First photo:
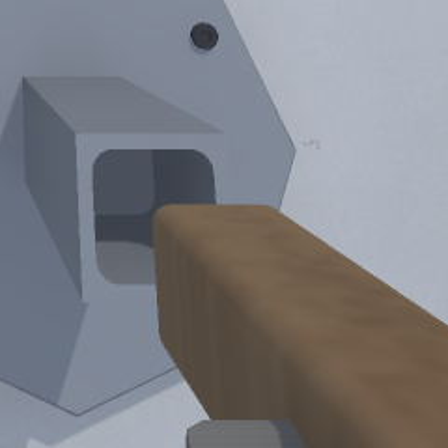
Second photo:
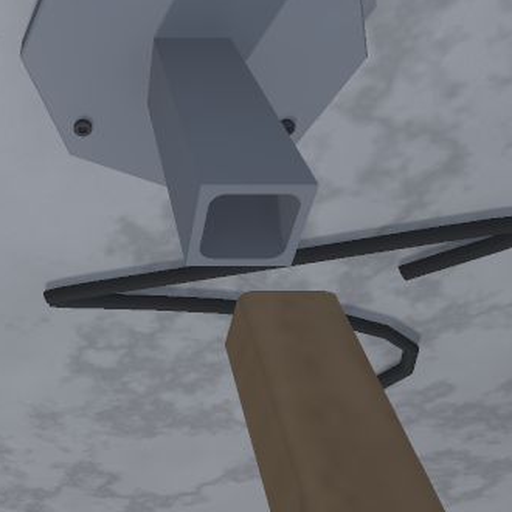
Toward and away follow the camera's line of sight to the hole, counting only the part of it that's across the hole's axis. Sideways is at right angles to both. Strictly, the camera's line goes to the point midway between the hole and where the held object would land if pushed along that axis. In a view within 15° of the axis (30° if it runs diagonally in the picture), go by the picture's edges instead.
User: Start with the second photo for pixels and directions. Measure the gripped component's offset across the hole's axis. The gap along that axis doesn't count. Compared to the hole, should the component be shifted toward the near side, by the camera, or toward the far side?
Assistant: Toward the far side, 0.8 mm.
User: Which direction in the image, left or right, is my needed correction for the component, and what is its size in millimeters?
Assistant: Right, 0.8 mm
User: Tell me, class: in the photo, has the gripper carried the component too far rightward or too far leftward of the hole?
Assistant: It has carried it too far leftward.
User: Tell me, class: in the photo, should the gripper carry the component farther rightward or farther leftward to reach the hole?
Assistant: It should carry it farther rightward.
